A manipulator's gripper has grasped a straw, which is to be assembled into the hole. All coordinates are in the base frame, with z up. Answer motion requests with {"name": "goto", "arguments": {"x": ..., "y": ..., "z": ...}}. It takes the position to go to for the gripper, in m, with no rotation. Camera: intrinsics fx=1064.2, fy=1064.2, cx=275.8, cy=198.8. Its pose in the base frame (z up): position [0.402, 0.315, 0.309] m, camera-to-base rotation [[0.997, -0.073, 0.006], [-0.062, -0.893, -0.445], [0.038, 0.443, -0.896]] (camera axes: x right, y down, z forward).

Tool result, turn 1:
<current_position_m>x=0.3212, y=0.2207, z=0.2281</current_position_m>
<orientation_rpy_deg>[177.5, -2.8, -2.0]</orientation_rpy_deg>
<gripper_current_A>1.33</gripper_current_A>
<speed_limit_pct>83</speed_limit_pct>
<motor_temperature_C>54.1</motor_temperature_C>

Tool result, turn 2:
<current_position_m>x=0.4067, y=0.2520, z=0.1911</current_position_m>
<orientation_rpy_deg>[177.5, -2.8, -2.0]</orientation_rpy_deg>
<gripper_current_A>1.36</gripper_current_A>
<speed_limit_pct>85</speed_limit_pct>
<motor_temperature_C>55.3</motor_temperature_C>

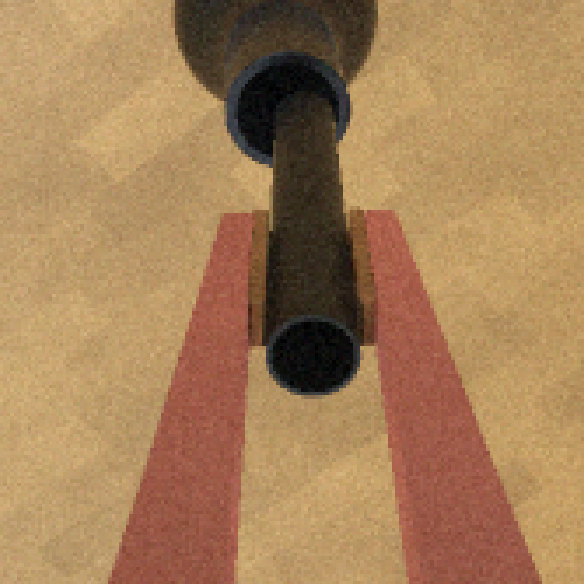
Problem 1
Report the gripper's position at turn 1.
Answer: x=0.3212, y=0.2207, z=0.2281

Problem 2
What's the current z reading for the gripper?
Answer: 0.1911 m

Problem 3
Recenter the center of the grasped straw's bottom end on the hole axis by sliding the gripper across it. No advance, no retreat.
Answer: {"name": "goto", "arguments": {"x": 0.4042, "y": 0.2520, "z": 0.1911}}

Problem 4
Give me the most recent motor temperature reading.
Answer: 55.3 C
